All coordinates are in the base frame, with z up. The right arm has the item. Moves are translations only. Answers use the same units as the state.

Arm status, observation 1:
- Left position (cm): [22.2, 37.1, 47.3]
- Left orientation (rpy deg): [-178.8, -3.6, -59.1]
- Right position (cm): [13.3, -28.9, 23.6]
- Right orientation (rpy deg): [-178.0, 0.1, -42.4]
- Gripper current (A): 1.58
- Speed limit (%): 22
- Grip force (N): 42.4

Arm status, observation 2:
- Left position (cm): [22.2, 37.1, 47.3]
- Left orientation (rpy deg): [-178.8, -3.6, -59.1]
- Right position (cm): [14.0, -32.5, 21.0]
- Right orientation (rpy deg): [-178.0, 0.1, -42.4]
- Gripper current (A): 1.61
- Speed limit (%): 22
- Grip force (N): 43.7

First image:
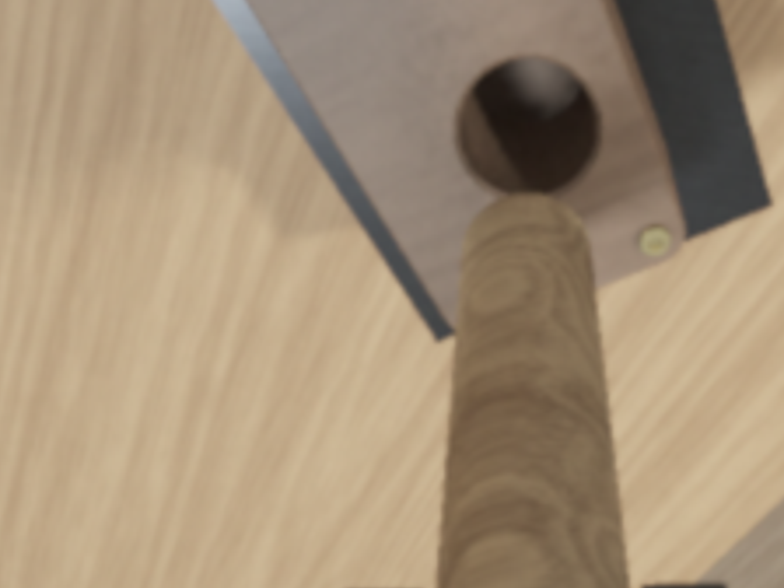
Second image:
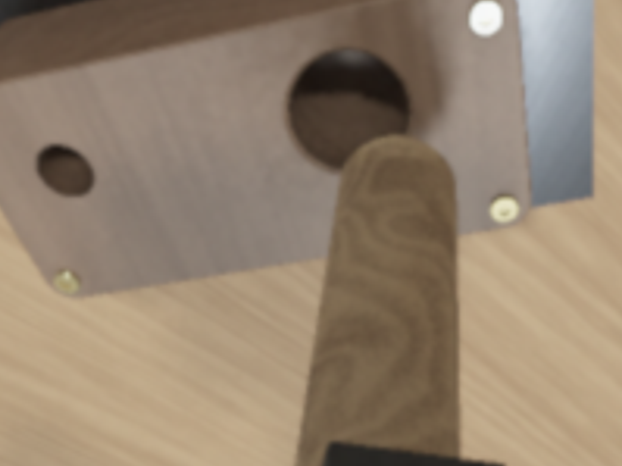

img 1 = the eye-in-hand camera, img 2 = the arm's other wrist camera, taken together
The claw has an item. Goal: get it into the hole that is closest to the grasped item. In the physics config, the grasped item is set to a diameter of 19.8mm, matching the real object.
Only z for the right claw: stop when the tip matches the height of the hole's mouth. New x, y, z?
[14.0, -32.5, 18.9]
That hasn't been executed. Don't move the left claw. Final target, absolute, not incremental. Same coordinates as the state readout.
[22.2, 37.1, 47.3]
